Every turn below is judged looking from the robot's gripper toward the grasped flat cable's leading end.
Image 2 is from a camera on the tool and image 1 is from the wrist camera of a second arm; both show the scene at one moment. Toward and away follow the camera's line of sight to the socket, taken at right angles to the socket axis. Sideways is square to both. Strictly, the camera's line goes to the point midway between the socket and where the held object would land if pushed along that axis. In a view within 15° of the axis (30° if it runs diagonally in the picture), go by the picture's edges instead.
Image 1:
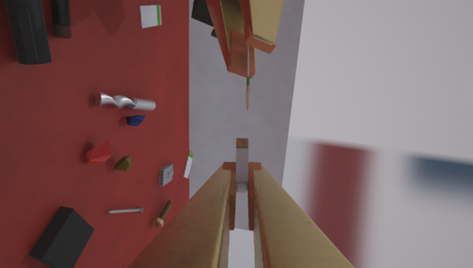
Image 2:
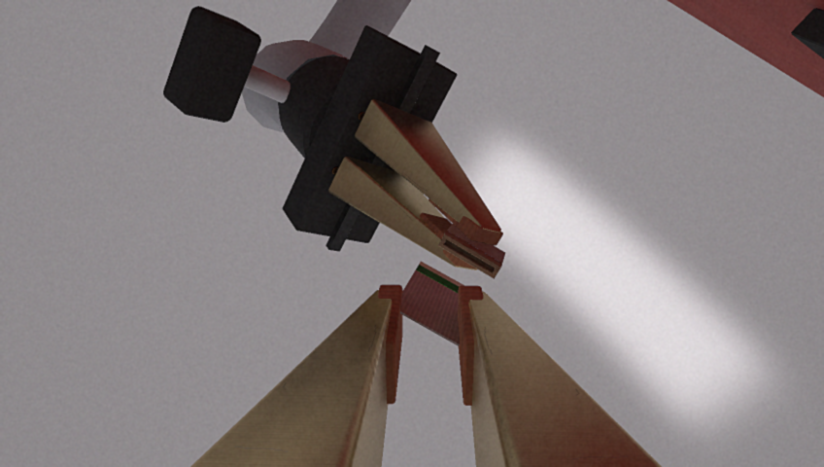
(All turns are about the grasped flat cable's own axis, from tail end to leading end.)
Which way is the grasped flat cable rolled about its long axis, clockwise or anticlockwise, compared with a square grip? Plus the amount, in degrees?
27° clockwise
